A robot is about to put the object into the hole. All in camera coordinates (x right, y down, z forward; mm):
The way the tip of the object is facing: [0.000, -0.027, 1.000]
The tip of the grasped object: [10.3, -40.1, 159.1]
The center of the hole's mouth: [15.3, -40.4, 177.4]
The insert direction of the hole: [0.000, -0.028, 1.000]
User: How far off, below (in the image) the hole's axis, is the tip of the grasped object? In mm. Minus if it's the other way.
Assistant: 0
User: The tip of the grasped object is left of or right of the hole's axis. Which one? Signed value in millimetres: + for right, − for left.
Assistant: -5
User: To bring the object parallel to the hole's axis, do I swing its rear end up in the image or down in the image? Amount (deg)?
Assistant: 0°
